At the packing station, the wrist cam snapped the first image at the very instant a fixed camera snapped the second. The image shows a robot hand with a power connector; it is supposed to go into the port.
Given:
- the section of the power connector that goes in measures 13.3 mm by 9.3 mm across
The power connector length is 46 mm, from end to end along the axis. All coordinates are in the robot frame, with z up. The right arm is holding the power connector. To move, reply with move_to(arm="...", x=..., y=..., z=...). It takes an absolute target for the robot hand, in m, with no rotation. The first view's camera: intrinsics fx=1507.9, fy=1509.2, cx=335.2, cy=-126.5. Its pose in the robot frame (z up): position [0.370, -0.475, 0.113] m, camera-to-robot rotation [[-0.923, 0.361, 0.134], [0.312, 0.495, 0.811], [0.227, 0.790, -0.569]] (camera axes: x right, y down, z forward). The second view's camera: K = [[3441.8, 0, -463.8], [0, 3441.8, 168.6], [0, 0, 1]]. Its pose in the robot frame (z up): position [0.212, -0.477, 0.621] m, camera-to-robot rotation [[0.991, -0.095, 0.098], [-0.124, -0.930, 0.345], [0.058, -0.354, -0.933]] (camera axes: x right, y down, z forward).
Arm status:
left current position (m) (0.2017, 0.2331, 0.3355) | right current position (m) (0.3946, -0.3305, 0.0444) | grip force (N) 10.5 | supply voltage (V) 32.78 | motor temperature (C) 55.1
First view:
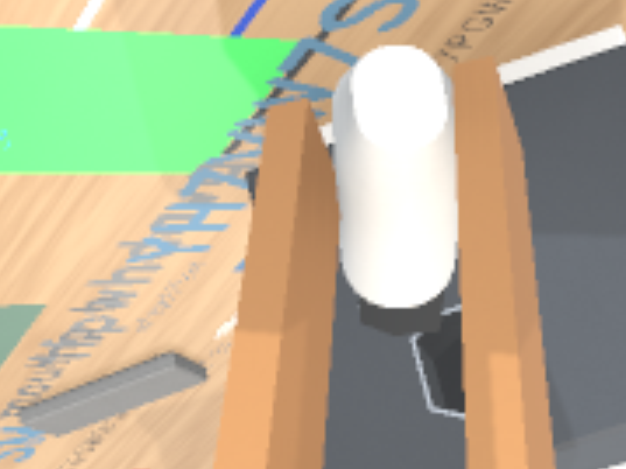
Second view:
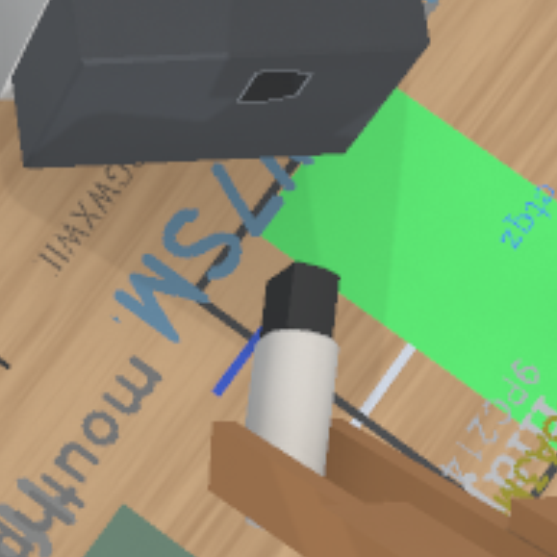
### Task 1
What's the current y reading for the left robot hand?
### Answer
0.2331 m

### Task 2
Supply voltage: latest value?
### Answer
32.78 V
